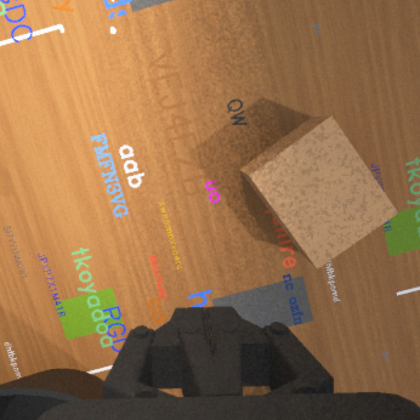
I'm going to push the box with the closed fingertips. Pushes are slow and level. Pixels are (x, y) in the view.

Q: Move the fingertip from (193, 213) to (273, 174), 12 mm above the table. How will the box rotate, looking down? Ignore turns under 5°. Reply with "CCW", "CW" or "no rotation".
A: CW
